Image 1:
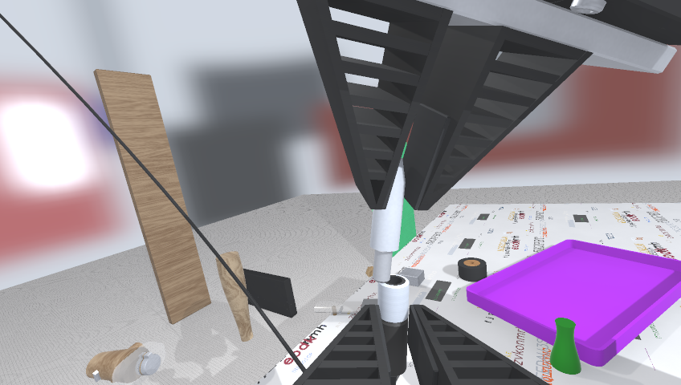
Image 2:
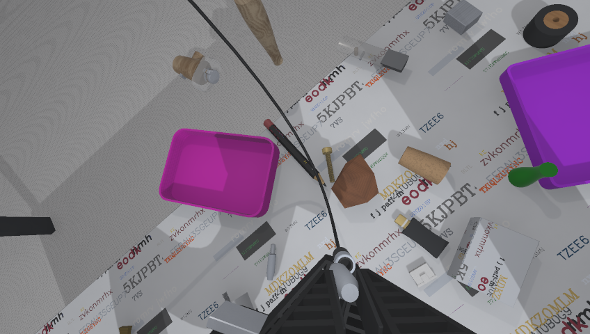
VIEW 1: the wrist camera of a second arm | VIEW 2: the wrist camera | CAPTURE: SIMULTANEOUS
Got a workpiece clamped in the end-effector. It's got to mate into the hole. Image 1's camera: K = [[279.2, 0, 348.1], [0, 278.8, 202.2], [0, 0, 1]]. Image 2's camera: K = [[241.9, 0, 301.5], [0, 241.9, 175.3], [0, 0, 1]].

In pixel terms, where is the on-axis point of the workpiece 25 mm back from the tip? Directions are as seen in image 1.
[388, 202]

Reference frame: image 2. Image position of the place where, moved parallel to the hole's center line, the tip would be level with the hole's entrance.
[335, 267]

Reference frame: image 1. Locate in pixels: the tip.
[380, 280]

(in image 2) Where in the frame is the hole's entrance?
[345, 264]

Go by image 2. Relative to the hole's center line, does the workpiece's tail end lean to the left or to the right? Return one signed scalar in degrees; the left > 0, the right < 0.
-5

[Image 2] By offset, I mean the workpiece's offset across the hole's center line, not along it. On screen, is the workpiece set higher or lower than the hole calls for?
lower

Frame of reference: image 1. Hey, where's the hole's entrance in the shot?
[393, 280]

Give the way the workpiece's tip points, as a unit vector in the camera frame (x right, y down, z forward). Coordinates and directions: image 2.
[0.01, 0.17, 0.99]

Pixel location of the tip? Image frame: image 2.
[335, 268]

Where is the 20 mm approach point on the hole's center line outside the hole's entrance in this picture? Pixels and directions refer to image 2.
[349, 274]

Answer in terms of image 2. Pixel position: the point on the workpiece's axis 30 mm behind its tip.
[345, 285]

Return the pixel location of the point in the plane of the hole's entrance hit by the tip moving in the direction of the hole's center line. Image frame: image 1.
[380, 284]

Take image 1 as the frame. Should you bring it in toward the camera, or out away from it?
Out away from it
